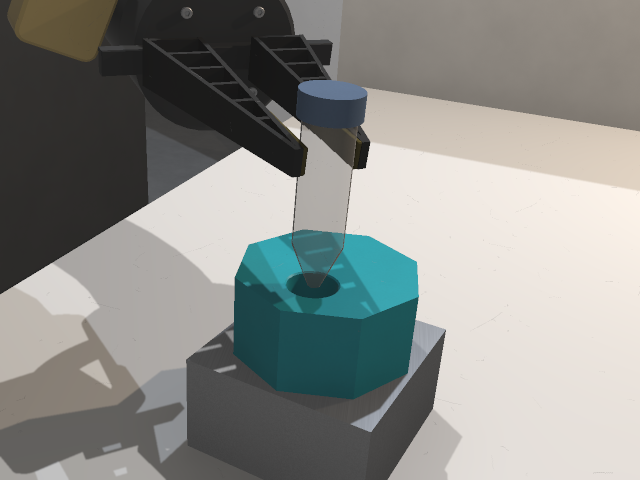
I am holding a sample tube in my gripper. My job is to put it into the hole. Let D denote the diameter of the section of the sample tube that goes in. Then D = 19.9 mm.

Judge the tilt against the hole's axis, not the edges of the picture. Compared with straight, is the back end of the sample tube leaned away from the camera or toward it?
Toward the camera

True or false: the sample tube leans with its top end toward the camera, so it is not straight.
True

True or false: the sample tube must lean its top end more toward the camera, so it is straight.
False
